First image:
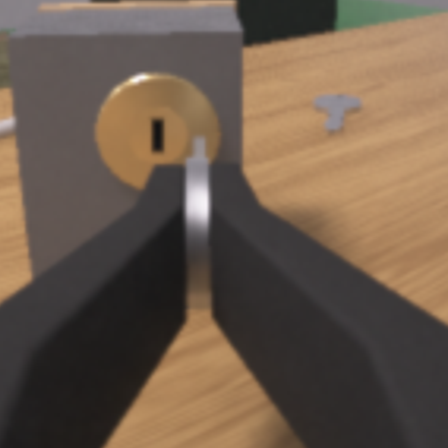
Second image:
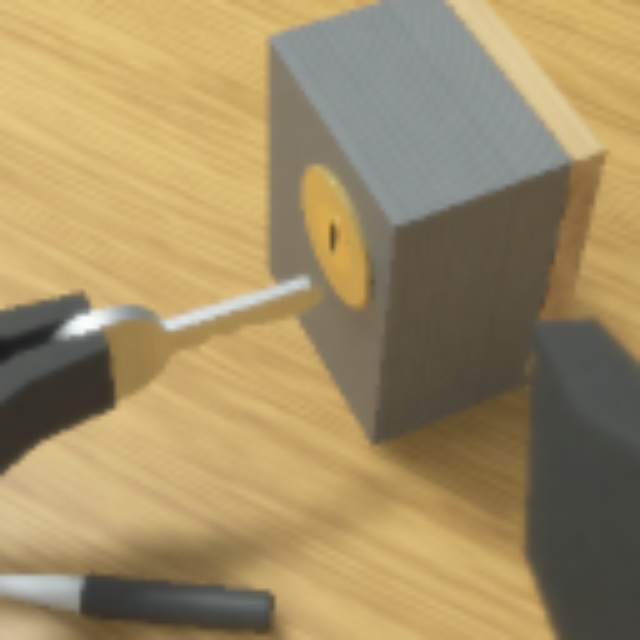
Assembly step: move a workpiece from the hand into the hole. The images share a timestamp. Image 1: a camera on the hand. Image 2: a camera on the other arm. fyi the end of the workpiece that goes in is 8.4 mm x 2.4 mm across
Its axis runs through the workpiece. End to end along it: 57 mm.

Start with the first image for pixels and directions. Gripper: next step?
Move the workpiece 10 mm to the left and 1 mm toward the viewer. Then guide it straight in.
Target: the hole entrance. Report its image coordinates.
(157, 135)
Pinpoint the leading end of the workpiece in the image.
(199, 150)
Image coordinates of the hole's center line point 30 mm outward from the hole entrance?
(151, 184)
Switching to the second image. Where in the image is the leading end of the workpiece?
(320, 290)
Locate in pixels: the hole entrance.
(333, 238)
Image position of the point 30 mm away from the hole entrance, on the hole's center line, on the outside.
(194, 286)
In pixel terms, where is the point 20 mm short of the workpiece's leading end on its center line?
(225, 320)
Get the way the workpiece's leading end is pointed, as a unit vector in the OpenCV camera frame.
[0.92, -0.25, 0.31]
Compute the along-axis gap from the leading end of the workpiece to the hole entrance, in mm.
7 mm
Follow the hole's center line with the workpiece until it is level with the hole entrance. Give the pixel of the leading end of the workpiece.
(354, 277)
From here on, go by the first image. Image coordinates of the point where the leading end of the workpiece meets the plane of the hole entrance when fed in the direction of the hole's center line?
(199, 139)
